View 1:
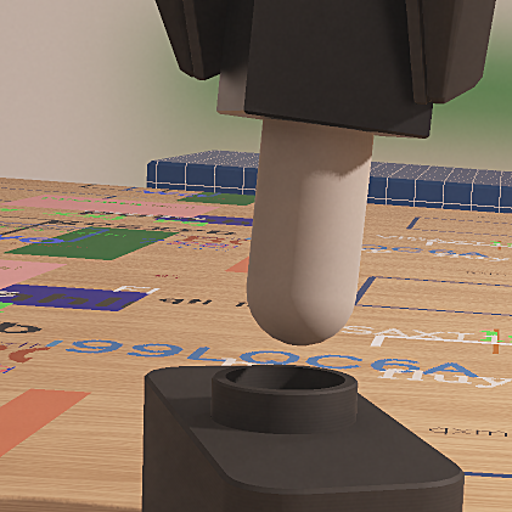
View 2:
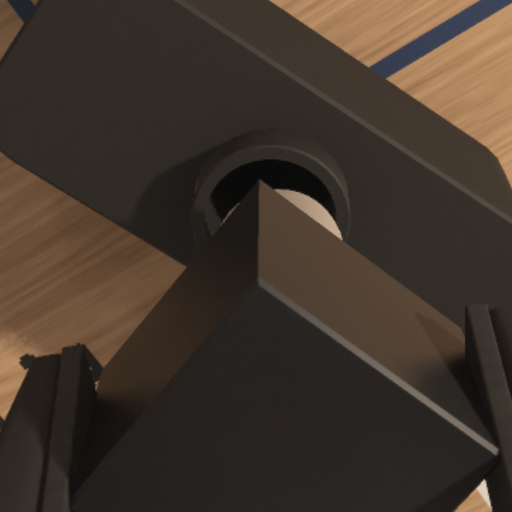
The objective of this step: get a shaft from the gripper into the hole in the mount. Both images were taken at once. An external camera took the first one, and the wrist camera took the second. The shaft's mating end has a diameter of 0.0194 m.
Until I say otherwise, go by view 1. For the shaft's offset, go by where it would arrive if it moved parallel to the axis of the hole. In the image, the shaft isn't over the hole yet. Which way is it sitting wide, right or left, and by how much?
Right, 2 mm

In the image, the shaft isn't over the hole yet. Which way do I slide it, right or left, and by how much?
Left, 2 mm

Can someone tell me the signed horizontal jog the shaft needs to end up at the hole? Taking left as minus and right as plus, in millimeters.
-2 mm

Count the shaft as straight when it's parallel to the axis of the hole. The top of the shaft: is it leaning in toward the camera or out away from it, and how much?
Out away from the camera, 3 degrees

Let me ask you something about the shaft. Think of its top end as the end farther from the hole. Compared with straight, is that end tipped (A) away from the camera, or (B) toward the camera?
A

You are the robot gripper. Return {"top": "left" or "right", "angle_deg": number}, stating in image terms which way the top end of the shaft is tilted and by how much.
{"top": "right", "angle_deg": 4}

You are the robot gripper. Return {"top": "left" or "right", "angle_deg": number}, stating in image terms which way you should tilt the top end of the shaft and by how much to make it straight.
{"top": "left", "angle_deg": 4}

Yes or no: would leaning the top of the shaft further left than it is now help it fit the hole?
yes
